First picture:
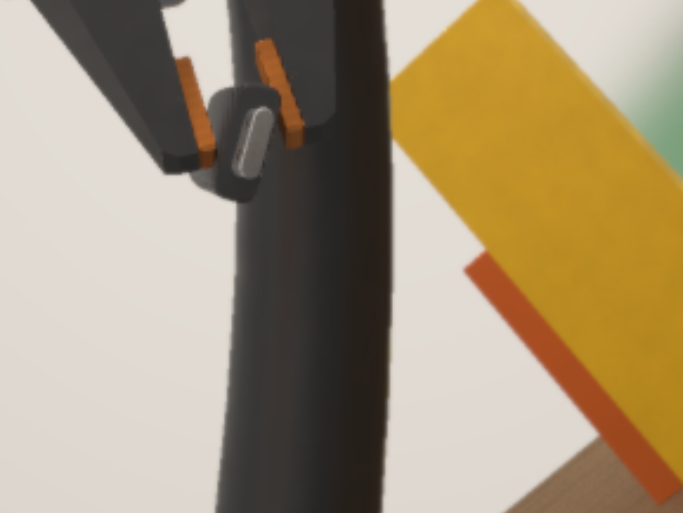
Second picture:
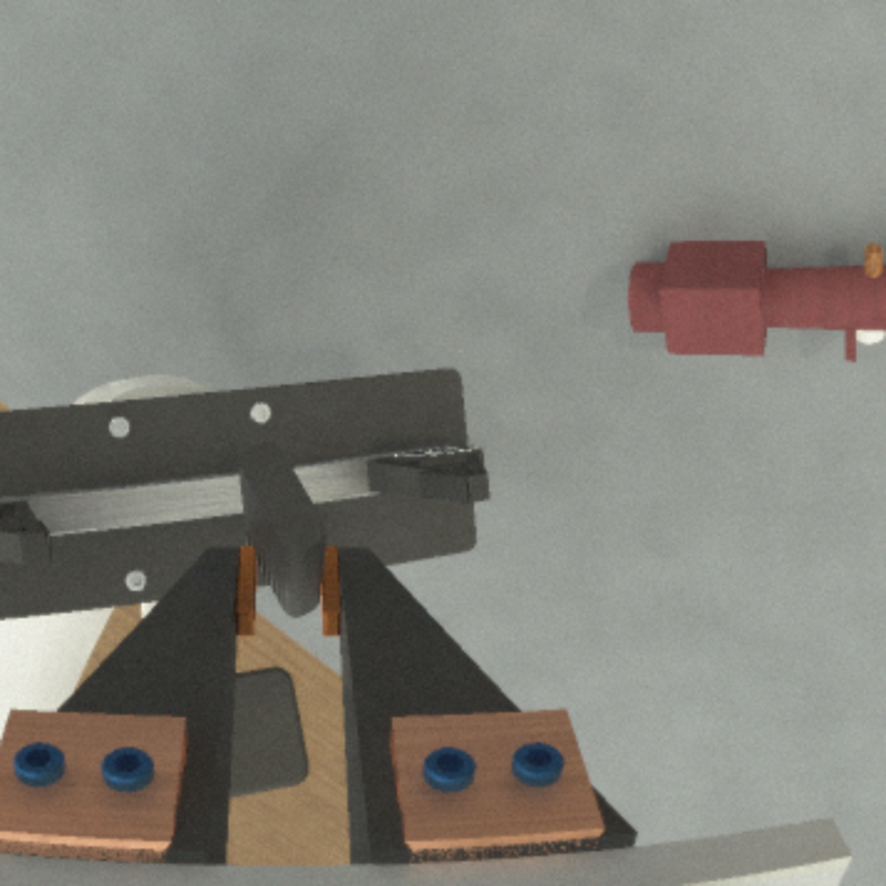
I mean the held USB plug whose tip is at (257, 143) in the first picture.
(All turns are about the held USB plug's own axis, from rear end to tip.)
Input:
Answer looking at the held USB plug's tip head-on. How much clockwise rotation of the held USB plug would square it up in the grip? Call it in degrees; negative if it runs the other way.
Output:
-28
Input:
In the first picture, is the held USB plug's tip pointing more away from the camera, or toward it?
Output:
Toward
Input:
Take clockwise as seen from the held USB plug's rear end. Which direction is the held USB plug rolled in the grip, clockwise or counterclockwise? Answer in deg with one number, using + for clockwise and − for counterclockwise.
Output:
-28
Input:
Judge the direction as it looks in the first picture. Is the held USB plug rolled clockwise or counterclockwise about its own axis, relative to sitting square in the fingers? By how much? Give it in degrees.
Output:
Clockwise, 28 degrees
